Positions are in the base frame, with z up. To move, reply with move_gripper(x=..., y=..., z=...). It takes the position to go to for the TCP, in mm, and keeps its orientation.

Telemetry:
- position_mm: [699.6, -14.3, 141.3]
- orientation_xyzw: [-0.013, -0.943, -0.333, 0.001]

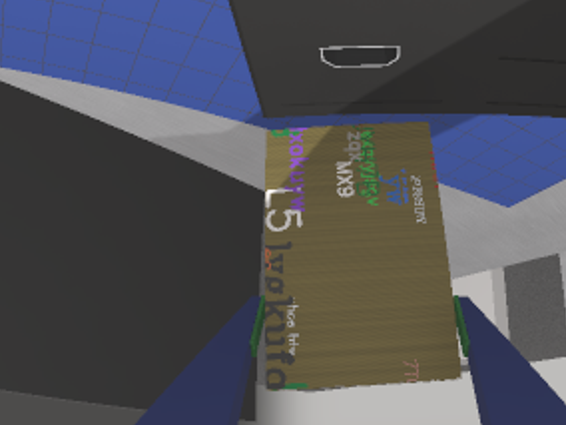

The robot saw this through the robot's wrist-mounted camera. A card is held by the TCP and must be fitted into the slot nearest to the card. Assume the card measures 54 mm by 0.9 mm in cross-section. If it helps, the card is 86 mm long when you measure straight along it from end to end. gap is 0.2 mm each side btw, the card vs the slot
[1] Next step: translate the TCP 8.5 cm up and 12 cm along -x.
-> move_gripper(x=579.6, y=-14.3, z=226.3)
